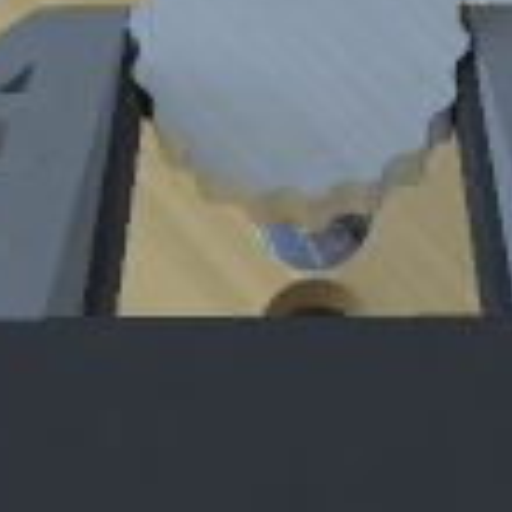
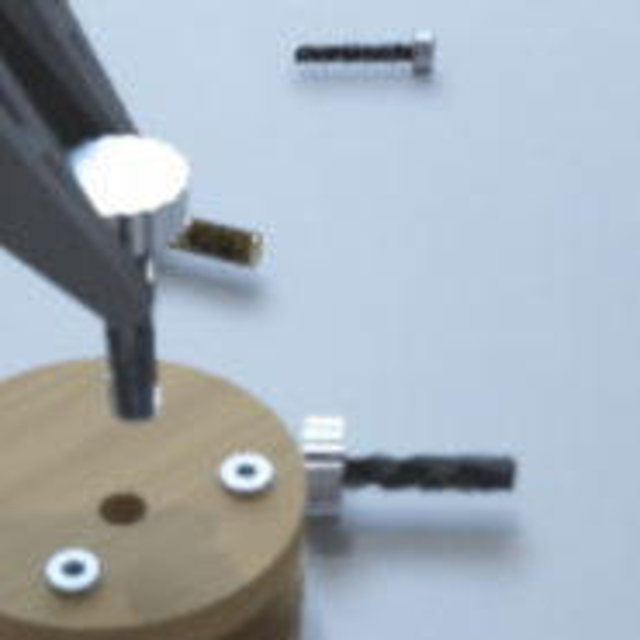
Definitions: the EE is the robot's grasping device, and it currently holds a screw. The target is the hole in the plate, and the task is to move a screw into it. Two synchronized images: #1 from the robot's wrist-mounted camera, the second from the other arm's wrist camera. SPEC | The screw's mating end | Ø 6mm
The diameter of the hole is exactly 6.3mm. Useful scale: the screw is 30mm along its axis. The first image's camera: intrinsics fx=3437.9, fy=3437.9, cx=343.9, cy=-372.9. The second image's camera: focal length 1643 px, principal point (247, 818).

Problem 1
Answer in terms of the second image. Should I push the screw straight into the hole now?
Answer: No. Move the screw 2.5 mm left. Then slide it straight in.

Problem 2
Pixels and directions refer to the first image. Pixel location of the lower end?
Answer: (313, 216)

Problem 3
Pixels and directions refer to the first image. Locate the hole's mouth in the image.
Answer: (316, 335)

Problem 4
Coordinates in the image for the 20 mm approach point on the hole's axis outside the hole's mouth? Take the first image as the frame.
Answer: (314, 242)

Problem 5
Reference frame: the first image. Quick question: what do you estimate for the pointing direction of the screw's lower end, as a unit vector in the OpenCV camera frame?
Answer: [0.01, 0.42, 0.91]

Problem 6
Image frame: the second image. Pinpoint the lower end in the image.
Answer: (134, 409)

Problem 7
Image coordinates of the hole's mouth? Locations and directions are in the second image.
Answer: (122, 509)

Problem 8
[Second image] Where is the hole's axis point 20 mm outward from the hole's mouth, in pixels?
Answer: (111, 379)

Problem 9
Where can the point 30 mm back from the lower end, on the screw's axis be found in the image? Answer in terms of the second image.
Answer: (118, 175)

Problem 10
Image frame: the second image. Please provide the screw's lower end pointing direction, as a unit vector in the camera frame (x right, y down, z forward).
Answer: [0.00, 0.62, 0.79]

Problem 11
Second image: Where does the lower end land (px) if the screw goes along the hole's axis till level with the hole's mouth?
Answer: (142, 509)

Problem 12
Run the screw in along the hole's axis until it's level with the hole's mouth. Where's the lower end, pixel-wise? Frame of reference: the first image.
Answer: (314, 290)

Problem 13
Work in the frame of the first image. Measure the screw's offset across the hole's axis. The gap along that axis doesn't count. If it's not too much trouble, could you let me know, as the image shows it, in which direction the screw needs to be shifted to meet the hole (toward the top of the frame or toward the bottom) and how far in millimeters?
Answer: Toward the bottom of the frame, 2.5 mm

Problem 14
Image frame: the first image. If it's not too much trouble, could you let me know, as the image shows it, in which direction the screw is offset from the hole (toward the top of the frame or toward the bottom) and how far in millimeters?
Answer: Toward the top of the frame, 2.5 mm
